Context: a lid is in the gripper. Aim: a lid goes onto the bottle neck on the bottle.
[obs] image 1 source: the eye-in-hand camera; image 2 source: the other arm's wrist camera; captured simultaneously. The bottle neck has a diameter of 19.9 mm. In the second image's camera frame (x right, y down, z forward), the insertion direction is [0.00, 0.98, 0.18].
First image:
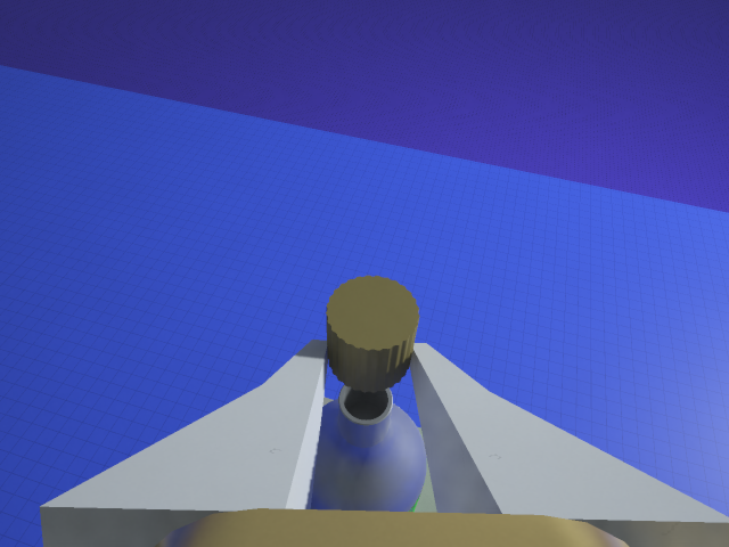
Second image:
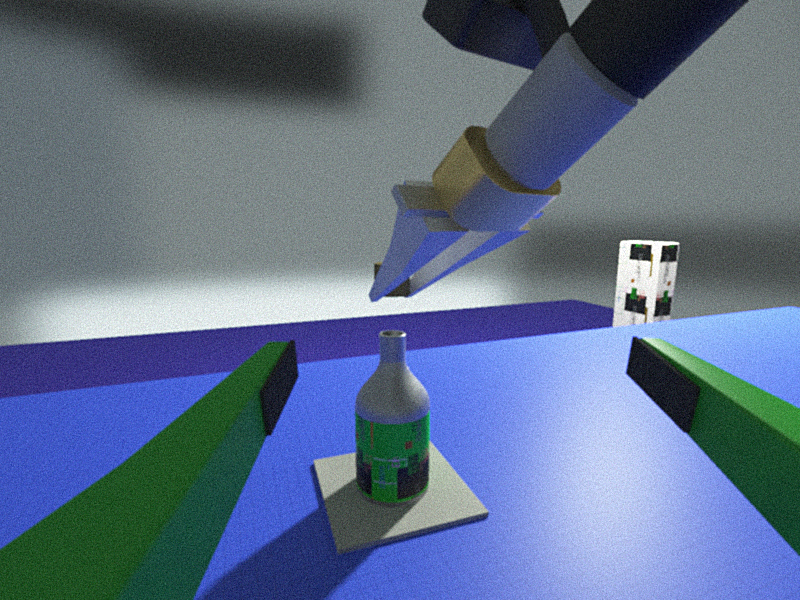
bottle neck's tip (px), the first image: (365, 398)
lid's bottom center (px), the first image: (369, 354)
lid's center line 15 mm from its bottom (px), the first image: (371, 327)
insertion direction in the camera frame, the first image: [-0.04, 0.66, 0.75]
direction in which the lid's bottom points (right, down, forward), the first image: [-0.04, 0.66, 0.75]
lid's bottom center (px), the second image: (392, 294)
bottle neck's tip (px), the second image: (392, 333)
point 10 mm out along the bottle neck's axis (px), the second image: (392, 320)
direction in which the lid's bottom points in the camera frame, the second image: [0.00, 0.98, 0.18]
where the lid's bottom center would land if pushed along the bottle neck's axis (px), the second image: (392, 333)
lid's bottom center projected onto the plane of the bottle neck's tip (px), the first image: (365, 399)
